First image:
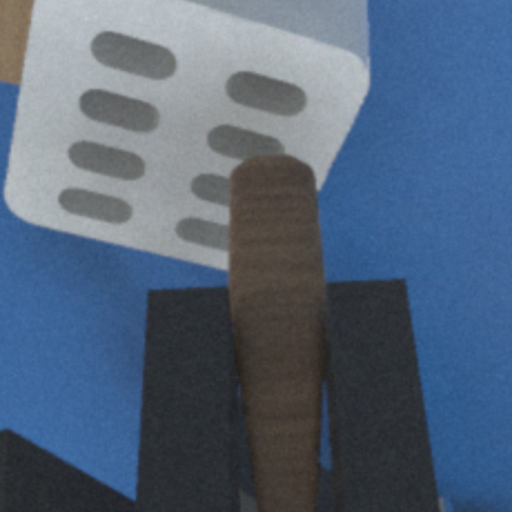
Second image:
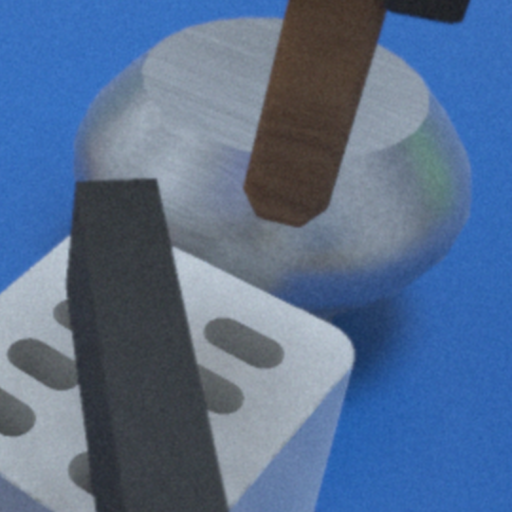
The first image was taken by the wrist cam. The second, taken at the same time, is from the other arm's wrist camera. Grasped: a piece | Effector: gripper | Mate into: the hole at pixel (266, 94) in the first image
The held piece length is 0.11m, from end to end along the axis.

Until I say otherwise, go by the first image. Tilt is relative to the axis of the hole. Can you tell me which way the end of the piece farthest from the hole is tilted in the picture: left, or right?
Right
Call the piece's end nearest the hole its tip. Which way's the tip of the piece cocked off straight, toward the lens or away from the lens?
Away
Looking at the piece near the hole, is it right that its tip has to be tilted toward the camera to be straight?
Yes
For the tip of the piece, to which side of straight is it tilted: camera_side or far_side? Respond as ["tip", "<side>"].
["tip", "far_side"]
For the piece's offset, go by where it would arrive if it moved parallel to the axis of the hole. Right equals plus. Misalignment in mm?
1.5 mm
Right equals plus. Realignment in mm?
-1.5 mm
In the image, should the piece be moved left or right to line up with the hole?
Left
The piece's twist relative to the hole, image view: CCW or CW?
CCW
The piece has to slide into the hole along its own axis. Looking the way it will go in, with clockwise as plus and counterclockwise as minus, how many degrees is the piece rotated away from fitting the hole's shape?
-20°
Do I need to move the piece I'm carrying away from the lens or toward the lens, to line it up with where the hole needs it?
I need to move it away from the lens.
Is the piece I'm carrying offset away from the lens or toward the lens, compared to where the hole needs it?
It's offset toward the lens.
